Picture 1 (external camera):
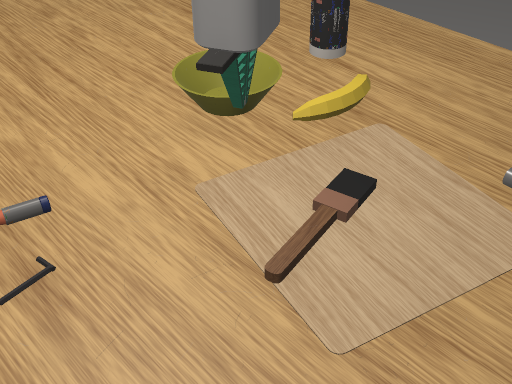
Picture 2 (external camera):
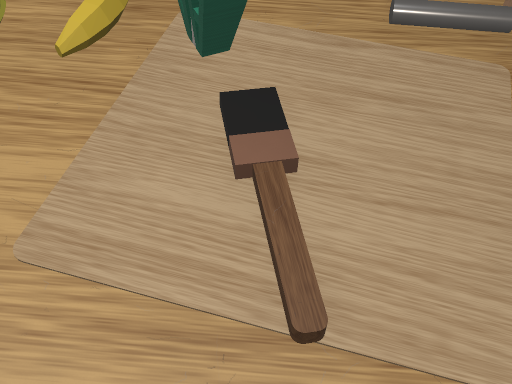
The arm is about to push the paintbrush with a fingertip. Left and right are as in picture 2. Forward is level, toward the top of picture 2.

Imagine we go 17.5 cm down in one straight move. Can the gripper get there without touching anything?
No.
